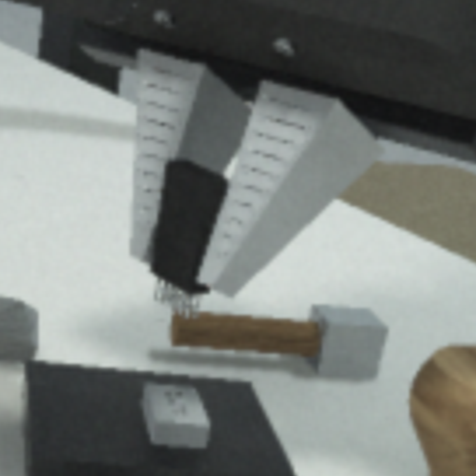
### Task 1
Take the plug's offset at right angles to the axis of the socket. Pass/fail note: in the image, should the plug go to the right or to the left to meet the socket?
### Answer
To the right
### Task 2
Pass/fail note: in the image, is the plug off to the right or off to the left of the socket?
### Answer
Off to the left
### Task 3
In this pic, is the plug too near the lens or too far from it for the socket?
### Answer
Too far
